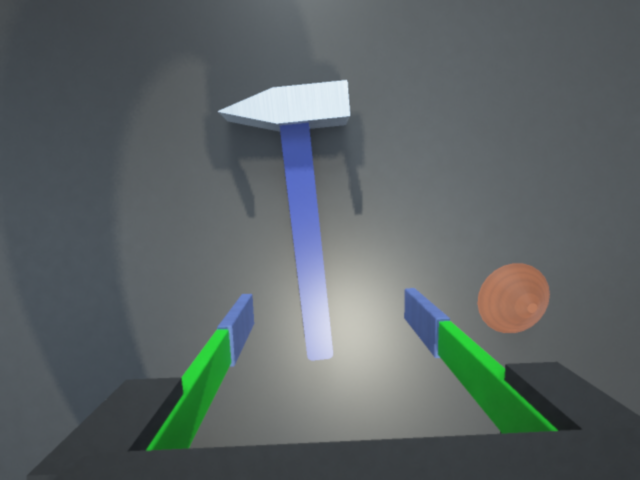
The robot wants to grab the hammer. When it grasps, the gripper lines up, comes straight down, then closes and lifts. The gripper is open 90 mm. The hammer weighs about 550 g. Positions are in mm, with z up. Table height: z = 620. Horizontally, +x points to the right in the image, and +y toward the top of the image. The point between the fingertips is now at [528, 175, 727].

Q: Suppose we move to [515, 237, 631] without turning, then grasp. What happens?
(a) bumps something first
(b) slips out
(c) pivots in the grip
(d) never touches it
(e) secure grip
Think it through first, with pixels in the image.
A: Open fingertips: [259, 202] and [358, 199]
Their height above the table: 11 mm
Way in: clear.
The fingers overlap it by 10 mm from their tips.
Width at the pads: 26 mm
Once gripped, the pads press on it about 5° from head-on.
Weight: about 550 g
Center of mass: [298, 126], 64 mm horizontally from the middle of where it's gripped
That's more twist than the pads can resist.
Answer: c
